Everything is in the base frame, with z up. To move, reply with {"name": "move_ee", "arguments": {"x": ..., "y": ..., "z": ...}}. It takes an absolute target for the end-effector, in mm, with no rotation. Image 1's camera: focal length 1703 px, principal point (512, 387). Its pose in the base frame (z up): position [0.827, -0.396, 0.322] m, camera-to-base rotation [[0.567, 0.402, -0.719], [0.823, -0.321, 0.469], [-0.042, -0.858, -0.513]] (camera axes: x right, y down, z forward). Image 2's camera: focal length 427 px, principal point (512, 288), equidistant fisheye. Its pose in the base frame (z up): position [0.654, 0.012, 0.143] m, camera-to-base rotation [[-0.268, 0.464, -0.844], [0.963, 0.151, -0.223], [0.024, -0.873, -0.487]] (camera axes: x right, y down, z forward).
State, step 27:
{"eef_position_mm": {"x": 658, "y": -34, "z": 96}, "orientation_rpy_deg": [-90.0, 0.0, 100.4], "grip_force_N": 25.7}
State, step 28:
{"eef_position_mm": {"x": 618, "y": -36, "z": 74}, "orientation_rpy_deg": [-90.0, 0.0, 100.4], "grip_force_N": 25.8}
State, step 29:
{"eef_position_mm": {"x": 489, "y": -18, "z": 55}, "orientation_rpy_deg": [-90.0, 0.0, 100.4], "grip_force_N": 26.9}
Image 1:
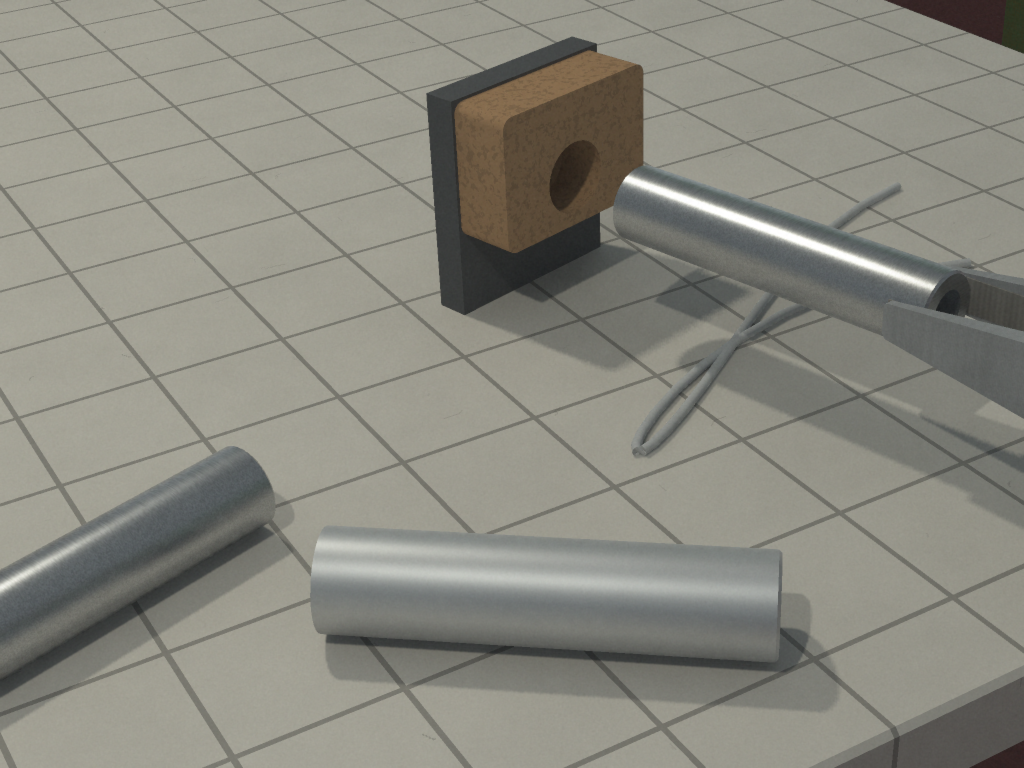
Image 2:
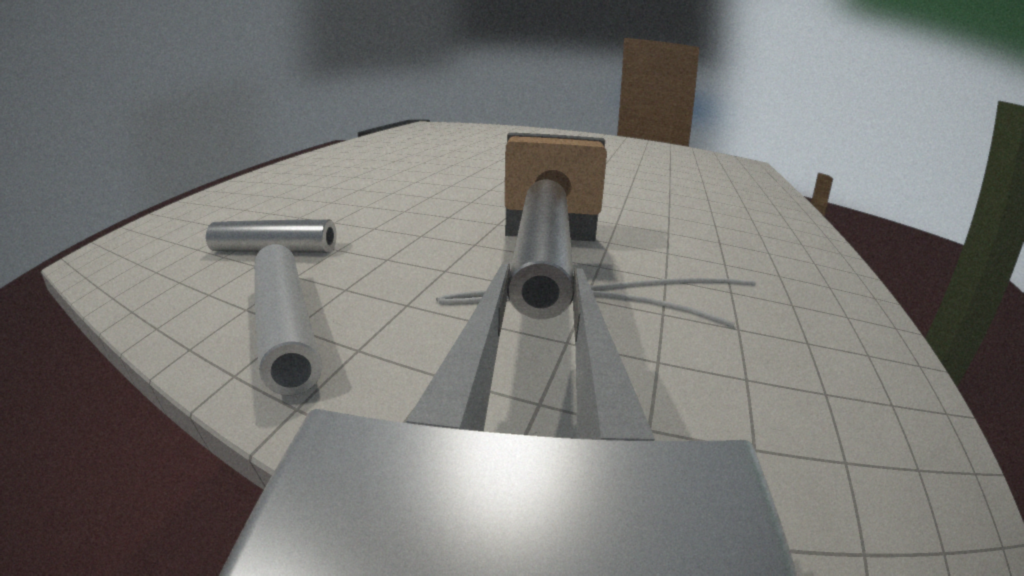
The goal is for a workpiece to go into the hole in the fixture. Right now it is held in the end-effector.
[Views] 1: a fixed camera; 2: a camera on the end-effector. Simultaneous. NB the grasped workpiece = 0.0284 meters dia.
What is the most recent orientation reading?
[-90.0, 0.0, 100.4]
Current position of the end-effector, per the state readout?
{"x": 489, "y": -18, "z": 55}
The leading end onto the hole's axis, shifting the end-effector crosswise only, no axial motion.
{"name": "move_ee", "arguments": {"x": 488, "y": -13, "z": 53}}
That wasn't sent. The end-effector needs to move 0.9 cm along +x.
{"name": "move_ee", "arguments": {"x": 498, "y": -18, "z": 55}}
